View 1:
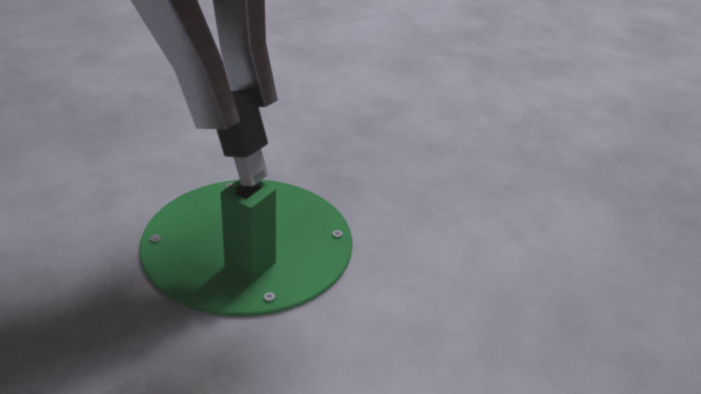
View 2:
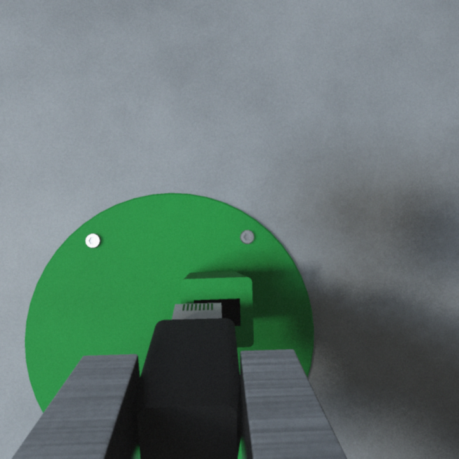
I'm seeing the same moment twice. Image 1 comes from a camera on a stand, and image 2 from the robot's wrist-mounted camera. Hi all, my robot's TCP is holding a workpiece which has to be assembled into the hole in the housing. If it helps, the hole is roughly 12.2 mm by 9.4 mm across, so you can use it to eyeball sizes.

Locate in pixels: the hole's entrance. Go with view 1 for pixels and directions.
[248, 190]
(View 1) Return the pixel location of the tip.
[255, 180]
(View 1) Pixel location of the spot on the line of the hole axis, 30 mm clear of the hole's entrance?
[246, 133]
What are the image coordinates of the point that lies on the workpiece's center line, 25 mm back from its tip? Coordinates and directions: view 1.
[240, 129]
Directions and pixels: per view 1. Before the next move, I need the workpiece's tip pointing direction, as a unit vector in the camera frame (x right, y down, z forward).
[0.20, 0.90, 0.39]
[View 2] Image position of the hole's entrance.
[217, 313]
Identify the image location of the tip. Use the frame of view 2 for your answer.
[198, 314]
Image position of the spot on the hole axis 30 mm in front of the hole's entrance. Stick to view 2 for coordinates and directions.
[223, 336]
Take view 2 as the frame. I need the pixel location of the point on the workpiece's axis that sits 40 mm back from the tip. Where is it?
[188, 439]
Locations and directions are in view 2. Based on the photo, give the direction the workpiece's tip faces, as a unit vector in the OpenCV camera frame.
[-0.04, -0.26, 0.96]
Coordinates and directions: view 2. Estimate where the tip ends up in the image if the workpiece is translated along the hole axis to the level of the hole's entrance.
[198, 313]
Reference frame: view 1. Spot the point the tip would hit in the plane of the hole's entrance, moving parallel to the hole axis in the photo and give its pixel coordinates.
[255, 185]
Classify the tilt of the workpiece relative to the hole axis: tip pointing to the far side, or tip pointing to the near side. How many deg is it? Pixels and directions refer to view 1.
near side, 14 degrees
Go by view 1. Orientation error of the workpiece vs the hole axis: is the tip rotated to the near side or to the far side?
near side
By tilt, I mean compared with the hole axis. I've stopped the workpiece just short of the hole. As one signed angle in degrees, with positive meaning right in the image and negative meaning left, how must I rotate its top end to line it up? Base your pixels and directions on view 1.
13°
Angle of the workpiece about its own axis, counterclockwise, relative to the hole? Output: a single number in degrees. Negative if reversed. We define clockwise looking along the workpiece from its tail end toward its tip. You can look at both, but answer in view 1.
0
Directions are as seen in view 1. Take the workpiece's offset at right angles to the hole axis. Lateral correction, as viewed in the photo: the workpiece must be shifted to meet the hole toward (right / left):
Left
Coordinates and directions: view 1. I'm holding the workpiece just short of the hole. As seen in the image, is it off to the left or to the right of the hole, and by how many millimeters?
To the right, 3.2 mm
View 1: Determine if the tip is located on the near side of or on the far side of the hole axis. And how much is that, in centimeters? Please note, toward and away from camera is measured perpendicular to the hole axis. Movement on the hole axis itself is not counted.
far side, 0.37 cm
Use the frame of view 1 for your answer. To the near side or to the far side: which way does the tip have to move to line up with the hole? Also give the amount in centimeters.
near side, 0.37 cm
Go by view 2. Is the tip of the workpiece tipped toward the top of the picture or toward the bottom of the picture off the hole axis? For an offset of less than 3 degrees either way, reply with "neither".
up
